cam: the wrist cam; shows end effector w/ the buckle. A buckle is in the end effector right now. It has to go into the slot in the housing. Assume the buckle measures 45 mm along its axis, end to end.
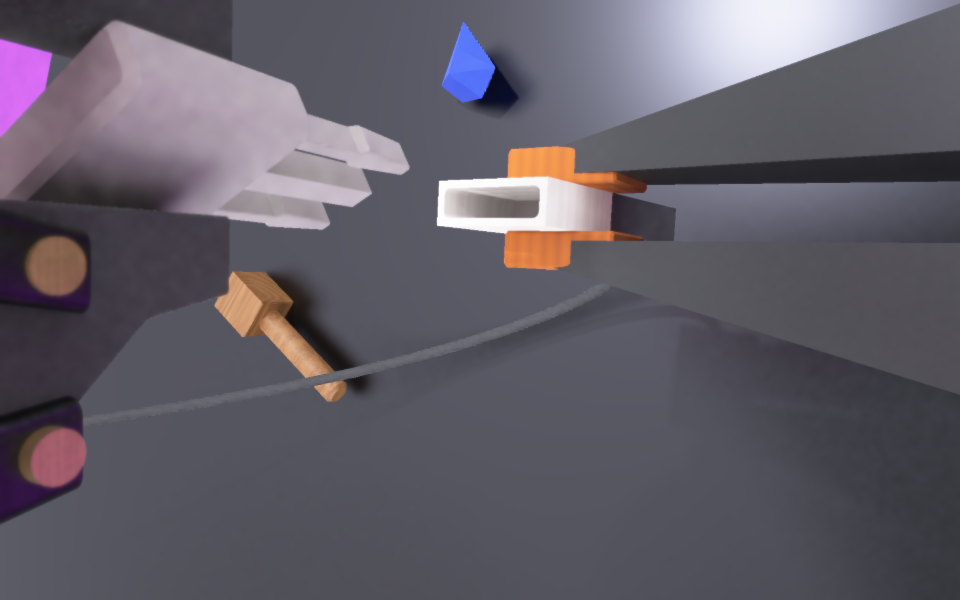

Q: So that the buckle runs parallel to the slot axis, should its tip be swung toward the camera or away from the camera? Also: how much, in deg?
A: toward, 9°
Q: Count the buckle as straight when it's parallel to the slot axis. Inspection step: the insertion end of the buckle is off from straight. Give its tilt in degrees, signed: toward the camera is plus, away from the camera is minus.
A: -9°
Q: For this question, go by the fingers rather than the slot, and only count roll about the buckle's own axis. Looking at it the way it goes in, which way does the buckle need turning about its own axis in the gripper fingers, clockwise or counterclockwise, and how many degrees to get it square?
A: 30° clockwise
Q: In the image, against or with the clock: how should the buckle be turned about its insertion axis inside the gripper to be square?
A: with the clock
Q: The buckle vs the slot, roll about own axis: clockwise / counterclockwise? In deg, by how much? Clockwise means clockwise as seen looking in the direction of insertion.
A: counterclockwise, 30°
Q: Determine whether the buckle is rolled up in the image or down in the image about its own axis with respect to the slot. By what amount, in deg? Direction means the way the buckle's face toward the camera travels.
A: up, 30°
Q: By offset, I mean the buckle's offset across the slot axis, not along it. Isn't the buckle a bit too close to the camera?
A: No
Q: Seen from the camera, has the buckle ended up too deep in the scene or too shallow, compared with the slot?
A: Too deep
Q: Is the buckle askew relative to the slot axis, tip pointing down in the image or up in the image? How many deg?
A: down, 2°
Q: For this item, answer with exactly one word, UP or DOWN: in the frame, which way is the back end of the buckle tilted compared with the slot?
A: UP
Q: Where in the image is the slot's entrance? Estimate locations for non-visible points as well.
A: (489, 202)
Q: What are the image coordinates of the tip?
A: (358, 187)
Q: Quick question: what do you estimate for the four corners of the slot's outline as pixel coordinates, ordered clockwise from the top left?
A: (444, 188), (540, 184), (538, 218), (443, 218)
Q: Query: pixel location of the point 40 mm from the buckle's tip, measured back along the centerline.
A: (99, 134)
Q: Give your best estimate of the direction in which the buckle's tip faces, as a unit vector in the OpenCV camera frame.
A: [0.47, -0.01, 0.88]
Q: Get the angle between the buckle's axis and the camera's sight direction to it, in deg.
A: 38°
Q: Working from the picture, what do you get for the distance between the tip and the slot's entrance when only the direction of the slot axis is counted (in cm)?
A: 2.9 cm
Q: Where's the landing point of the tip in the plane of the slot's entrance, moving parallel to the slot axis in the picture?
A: (481, 207)
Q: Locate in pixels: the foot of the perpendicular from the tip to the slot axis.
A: (367, 181)
